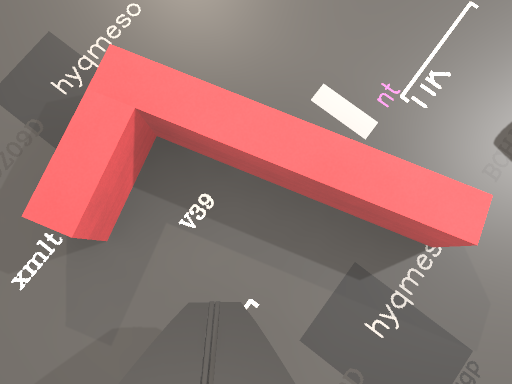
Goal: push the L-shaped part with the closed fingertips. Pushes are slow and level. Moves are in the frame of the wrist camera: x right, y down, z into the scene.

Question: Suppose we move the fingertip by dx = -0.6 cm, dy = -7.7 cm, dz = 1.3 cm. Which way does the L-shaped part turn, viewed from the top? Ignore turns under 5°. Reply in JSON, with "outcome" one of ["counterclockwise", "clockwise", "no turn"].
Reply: {"outcome": "clockwise"}

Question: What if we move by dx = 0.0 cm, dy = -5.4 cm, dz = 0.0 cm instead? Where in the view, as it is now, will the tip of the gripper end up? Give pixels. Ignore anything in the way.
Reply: [215, 129]

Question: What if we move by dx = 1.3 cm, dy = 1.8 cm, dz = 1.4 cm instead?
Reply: [259, 348]

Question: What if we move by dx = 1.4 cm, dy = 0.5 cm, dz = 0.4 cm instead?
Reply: [260, 320]

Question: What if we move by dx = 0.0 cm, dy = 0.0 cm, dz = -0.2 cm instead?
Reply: [214, 311]
